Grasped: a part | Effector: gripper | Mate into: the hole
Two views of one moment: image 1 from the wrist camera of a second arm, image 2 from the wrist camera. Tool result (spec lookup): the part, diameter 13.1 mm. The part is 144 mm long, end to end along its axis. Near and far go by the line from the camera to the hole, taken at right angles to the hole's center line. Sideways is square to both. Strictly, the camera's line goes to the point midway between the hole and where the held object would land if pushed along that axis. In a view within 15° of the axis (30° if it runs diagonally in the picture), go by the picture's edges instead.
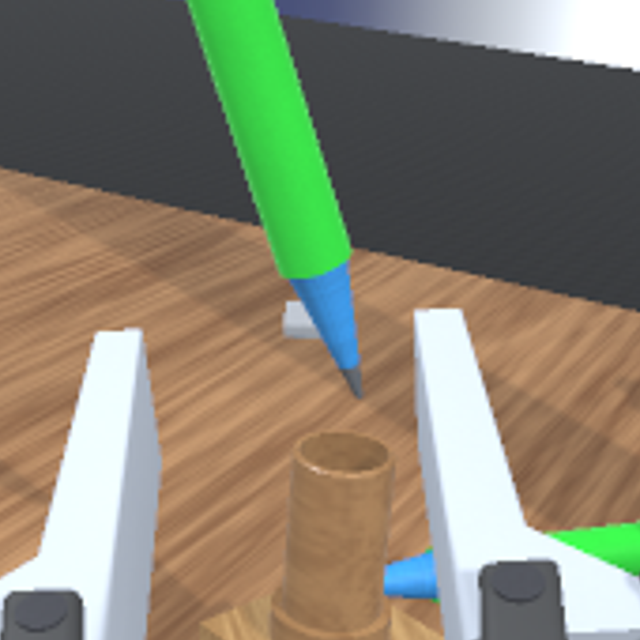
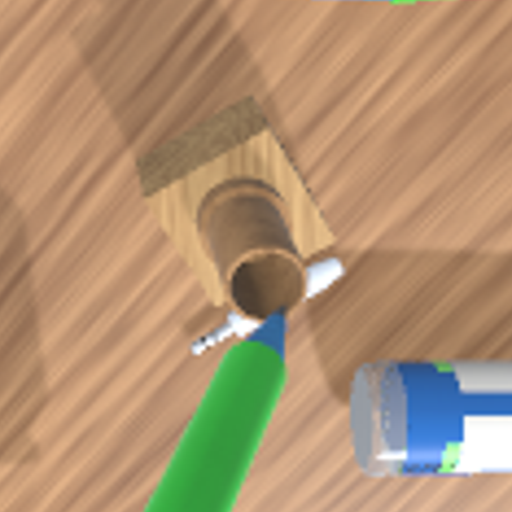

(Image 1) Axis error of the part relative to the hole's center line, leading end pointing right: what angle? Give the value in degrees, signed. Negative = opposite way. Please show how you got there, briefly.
Leading end at (359, 396)
50 mm back along its center line: (277, 145)
If it were straight, that would be at (383, 125)
The difference has a component of 102.9 px left
At about 5.98 px/mm, that's 102.9 / 5.98 = 17.2 mm
Its back end leans asin(17.2 / 50) = 20° that way, so its leading end points right
Answer: 20
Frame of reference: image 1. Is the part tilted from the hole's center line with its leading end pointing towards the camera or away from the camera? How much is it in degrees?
Away, 7°
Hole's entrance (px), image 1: (344, 451)
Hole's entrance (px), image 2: (266, 286)
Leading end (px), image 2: (283, 307)
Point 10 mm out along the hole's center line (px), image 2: (274, 305)
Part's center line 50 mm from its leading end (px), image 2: (227, 428)
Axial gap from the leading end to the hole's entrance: 10.8 mm
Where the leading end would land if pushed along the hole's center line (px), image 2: (275, 285)
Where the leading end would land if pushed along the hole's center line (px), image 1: (354, 451)
